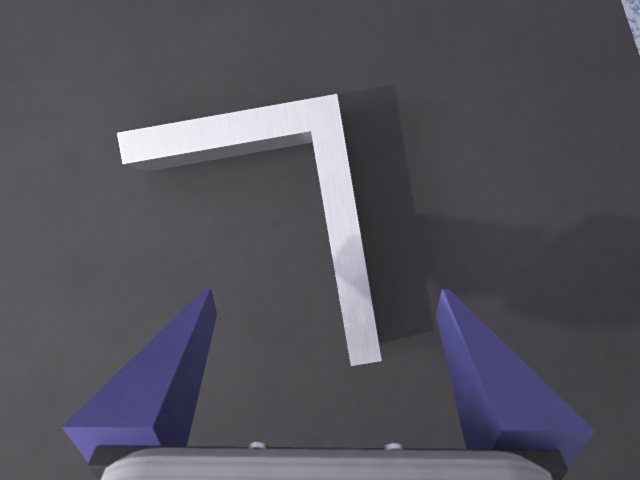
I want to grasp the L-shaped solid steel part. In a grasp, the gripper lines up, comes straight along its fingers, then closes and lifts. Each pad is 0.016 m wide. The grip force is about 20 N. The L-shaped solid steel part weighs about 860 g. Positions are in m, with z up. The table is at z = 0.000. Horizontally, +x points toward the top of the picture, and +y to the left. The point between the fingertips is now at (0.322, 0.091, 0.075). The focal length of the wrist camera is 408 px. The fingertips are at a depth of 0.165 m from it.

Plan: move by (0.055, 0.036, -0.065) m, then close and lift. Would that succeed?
No

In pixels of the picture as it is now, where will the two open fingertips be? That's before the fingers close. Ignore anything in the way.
(180, 181) and (342, 181)
